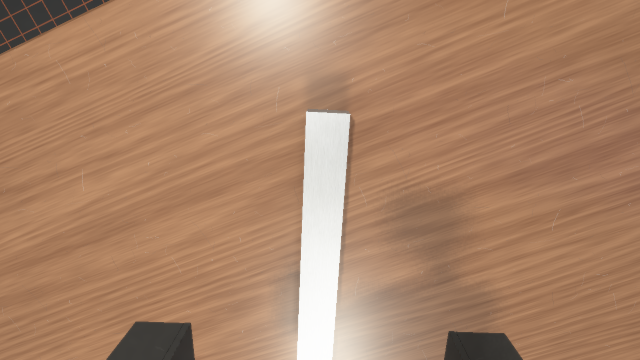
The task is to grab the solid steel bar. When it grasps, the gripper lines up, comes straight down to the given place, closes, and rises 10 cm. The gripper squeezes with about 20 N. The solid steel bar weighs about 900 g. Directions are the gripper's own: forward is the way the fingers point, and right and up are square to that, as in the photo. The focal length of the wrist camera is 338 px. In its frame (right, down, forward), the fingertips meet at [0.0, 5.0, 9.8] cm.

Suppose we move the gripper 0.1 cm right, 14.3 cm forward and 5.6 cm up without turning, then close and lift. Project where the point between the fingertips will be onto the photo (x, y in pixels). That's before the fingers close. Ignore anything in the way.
[326, 109]

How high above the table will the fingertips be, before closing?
1.3 cm

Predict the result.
It swings in the fingers, since they grip too far from its center of mass.
